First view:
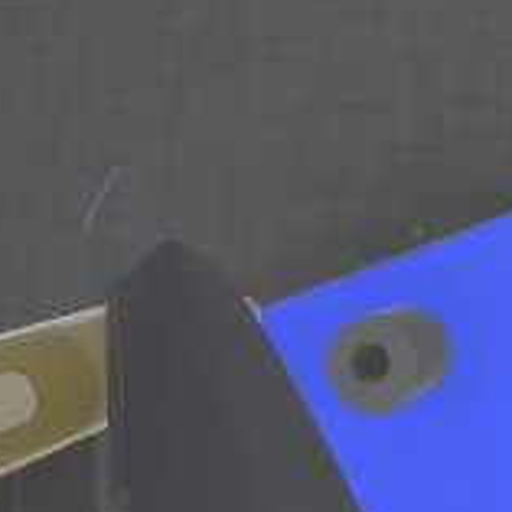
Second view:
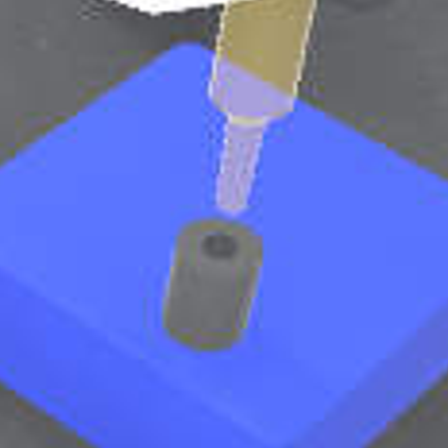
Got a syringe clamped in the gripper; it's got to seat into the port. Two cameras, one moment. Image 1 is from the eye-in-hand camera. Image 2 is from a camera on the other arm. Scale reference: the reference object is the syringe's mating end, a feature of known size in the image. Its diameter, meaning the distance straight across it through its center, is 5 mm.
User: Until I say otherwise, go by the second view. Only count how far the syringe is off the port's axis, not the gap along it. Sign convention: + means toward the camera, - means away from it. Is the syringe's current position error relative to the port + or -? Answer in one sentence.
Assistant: The error is +.
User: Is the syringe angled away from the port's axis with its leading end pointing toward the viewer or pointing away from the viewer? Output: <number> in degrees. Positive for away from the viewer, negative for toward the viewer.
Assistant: -4.2
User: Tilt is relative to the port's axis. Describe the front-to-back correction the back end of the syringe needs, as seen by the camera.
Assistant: Leaning toward the camera
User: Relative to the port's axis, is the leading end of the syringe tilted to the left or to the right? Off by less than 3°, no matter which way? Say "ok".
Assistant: ok
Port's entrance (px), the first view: [369, 363]
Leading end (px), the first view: [245, 313]
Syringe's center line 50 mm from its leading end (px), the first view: [40, 388]
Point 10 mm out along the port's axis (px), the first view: [343, 373]
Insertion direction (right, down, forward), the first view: [0.49, -0.16, 0.86]
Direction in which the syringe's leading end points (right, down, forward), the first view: [0.43, -0.20, 0.88]
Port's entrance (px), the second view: [220, 246]
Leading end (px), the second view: [230, 205]
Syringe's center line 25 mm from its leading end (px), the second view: [261, 46]
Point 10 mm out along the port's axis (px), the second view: [231, 195]
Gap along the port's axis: 18.6 mm
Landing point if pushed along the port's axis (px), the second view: [208, 303]
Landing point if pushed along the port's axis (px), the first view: [303, 300]
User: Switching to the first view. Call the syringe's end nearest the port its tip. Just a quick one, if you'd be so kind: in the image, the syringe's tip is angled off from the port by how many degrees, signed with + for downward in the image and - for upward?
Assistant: -2.9°
